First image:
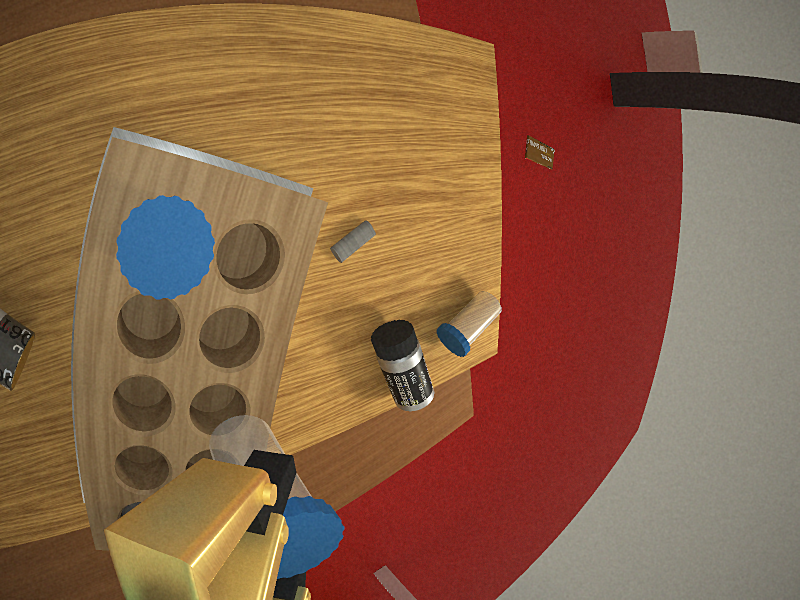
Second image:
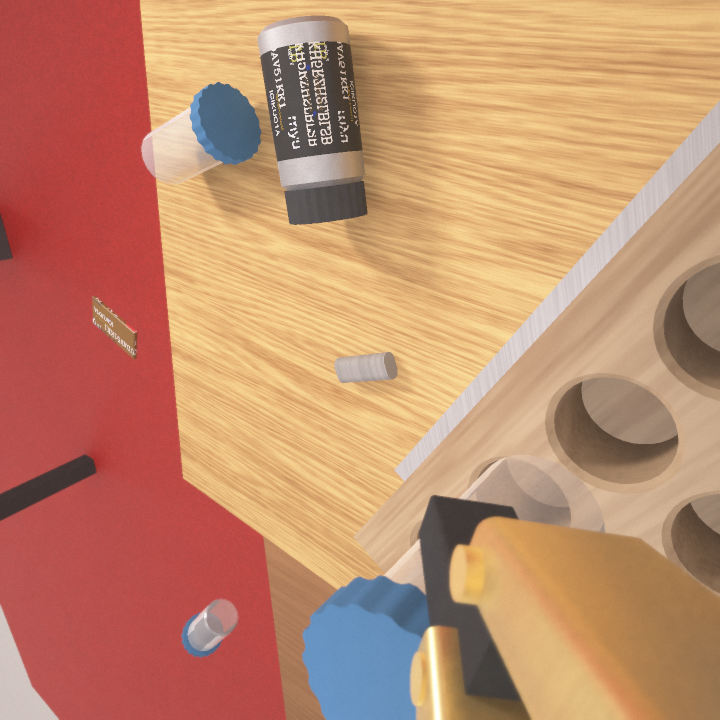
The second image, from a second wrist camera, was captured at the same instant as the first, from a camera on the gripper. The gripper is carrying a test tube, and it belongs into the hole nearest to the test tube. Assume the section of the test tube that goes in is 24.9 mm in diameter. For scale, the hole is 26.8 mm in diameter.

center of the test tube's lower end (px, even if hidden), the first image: [240, 441]
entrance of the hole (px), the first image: [218, 412]
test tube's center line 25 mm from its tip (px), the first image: [262, 486]
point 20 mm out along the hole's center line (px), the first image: [228, 438]
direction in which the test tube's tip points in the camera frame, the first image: [-0.59, -0.30, 0.75]
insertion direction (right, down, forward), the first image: [-0.59, -0.26, 0.76]
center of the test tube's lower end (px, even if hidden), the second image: [539, 511]
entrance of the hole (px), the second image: [610, 434]
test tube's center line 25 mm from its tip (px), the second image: [483, 587]
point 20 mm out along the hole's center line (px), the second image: [582, 477]
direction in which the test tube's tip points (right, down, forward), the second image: [0.60, -0.29, 0.74]
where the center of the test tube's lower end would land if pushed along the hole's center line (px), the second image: [586, 443]
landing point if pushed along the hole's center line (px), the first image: [224, 401]
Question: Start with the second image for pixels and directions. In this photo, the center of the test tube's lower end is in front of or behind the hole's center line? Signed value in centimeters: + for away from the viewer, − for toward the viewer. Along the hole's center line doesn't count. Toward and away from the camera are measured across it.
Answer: +0.5
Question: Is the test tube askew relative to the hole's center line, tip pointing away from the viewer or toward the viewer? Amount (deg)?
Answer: 3° away
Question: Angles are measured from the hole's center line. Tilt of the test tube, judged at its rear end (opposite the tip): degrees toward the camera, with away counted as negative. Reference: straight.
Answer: 3°
